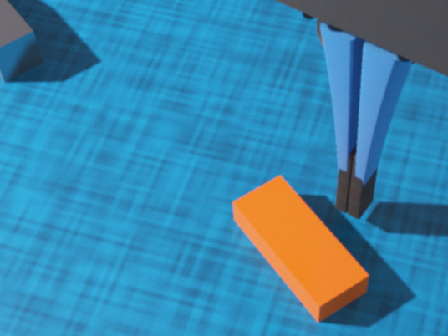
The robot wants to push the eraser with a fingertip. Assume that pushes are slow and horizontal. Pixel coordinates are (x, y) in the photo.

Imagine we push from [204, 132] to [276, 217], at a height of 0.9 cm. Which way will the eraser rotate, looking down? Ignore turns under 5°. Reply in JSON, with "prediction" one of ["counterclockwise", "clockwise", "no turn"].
{"prediction": "no turn"}
